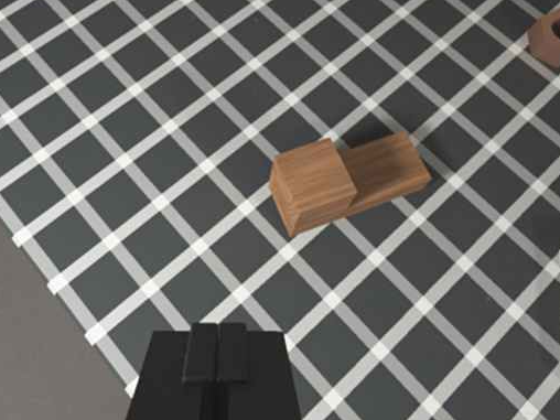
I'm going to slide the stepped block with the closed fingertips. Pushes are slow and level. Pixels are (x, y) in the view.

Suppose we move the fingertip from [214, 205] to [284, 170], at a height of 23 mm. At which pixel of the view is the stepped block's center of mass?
[334, 183]

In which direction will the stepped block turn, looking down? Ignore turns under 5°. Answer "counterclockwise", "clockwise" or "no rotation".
clockwise
